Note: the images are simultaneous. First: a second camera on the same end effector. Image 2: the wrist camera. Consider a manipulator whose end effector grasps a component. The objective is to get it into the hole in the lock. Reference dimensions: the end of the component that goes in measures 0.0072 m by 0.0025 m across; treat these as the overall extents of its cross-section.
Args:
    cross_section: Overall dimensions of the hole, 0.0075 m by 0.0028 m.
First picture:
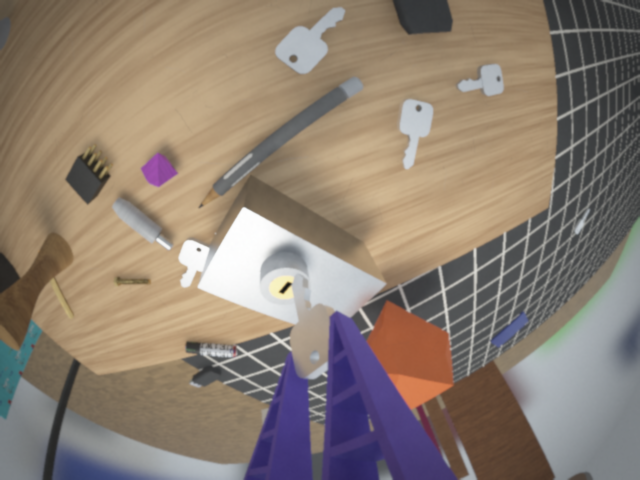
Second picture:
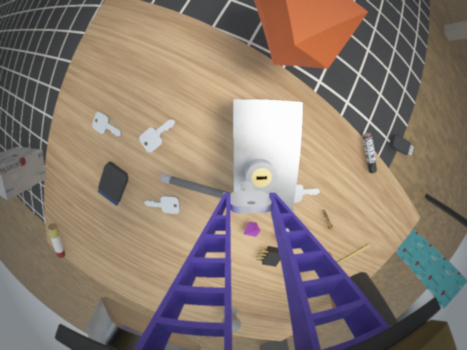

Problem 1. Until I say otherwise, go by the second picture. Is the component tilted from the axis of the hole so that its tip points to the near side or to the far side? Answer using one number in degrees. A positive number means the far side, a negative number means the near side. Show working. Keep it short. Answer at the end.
If it were straight, the component would be seen about 22° from end-on
It's seen about 18° from end-on
Its tail end leans 22 - 18 = 4° to the near side, so its tip points to the far side
Answer: 4
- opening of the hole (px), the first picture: [285, 287]
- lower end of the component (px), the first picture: [298, 276]
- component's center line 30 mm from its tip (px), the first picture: [315, 345]
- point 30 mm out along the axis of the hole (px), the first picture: [292, 350]
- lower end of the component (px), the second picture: [245, 183]
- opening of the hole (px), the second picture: [261, 177]
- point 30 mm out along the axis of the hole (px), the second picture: [270, 198]
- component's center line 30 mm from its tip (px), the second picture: [250, 202]
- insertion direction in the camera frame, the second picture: [-0.02, -0.33, 0.94]
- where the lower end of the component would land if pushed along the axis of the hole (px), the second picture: [244, 180]
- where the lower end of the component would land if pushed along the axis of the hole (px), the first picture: [297, 268]
